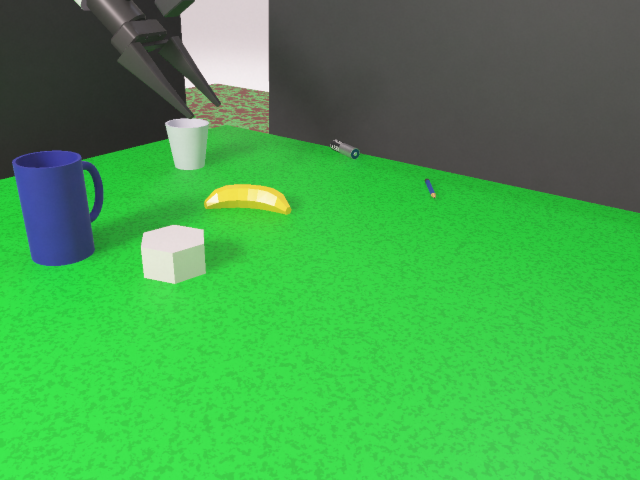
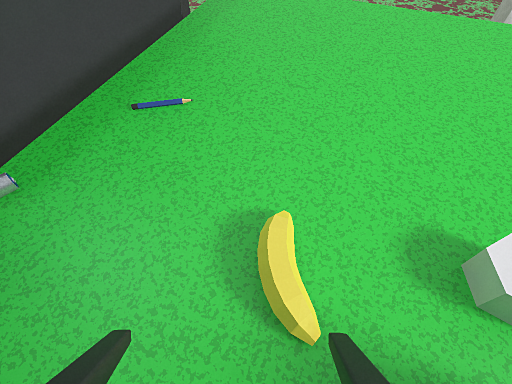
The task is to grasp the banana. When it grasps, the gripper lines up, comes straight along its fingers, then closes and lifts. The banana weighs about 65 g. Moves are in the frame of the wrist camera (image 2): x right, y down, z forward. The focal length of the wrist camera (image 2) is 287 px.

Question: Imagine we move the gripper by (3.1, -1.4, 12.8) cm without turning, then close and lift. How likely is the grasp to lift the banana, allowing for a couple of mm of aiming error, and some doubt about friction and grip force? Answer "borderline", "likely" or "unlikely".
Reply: borderline

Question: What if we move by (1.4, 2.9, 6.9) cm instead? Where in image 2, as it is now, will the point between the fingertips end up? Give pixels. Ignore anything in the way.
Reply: (260, 328)

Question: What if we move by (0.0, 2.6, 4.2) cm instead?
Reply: (235, 346)
